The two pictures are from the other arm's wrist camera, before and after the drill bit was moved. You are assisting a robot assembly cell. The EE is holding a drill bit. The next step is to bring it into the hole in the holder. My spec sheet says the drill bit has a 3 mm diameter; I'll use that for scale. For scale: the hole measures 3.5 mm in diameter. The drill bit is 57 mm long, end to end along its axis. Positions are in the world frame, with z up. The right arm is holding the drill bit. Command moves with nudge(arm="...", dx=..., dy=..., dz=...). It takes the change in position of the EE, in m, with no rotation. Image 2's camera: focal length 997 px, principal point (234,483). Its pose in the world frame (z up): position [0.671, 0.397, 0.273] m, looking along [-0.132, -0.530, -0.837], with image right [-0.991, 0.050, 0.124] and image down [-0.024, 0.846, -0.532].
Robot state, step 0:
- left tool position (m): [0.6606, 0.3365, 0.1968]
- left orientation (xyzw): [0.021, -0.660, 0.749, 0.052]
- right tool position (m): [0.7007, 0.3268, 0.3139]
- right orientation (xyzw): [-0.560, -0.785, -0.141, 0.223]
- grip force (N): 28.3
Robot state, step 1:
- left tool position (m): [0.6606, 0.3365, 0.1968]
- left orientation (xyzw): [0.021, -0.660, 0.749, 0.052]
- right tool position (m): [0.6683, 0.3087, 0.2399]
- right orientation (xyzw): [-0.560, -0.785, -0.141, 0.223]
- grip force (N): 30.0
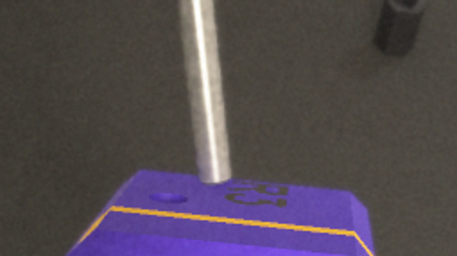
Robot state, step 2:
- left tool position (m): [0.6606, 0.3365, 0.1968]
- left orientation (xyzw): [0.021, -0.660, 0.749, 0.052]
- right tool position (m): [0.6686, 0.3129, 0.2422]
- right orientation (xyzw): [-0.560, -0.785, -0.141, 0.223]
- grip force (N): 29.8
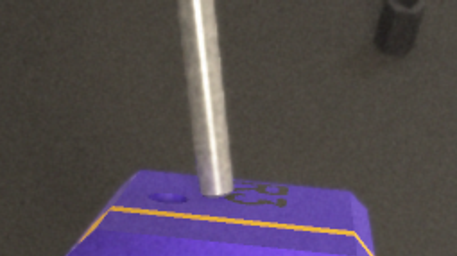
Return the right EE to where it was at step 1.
nudge(arm="right", dx=-0.0003, dy=-0.0042, dz=-0.0023)

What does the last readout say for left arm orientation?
[0.021, -0.660, 0.749, 0.052]

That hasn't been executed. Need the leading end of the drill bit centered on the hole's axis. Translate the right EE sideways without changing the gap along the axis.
nudge(arm="right", dx=0.0043, dy=0.0008, dz=0.0004)
